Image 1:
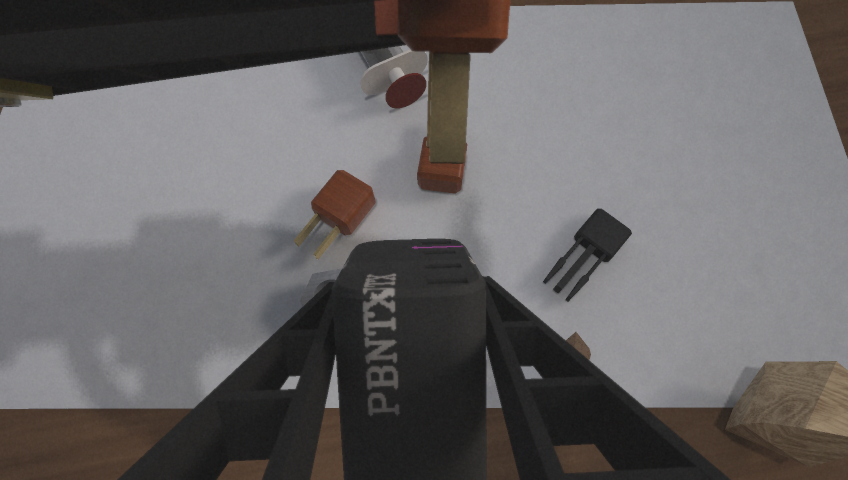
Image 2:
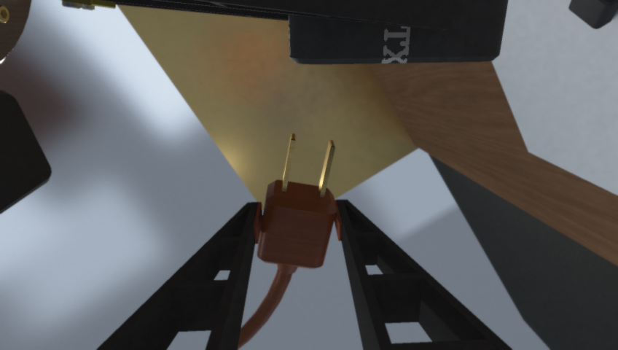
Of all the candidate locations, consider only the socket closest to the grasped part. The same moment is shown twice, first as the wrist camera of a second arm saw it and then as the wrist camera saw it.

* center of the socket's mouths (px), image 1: (444, 273)
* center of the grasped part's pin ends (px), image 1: (444, 155)
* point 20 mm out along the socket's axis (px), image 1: (442, 177)
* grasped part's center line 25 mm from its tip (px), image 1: (449, 12)
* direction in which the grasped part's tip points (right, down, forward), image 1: [-0.03, 0.93, 0.37]
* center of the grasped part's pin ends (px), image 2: (313, 139)
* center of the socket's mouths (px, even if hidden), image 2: (330, 58)
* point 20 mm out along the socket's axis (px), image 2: (330, 124)
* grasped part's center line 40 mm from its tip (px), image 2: (291, 243)
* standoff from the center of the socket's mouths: 24.6 mm
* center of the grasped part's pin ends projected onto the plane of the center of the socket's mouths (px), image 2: (312, 58)
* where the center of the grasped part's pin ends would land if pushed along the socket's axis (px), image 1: (447, 280)
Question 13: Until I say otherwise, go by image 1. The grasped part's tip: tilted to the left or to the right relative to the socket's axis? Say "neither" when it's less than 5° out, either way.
neither
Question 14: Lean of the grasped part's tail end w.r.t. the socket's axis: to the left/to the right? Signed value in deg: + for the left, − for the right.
-3
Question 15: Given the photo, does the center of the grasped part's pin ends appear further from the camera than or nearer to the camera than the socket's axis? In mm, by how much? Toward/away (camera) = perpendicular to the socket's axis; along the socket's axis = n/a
nearer, 5.6 mm
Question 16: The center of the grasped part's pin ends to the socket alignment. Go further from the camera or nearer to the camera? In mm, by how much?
further, 5.6 mm
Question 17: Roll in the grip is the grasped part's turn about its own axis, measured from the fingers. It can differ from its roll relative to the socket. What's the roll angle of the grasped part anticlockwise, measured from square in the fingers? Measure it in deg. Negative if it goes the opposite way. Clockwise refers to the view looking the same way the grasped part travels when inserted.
0
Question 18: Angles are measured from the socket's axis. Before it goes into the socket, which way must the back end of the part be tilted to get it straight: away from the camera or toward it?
The back end must be tilted 11° away from the camera.
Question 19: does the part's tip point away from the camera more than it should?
yes
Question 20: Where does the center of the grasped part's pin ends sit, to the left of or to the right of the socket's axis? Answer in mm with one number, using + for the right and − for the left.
0.5
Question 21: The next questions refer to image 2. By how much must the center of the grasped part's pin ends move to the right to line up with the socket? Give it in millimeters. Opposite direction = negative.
5.6
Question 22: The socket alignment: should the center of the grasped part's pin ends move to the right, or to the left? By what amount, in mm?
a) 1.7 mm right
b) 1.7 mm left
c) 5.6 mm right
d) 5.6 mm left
c
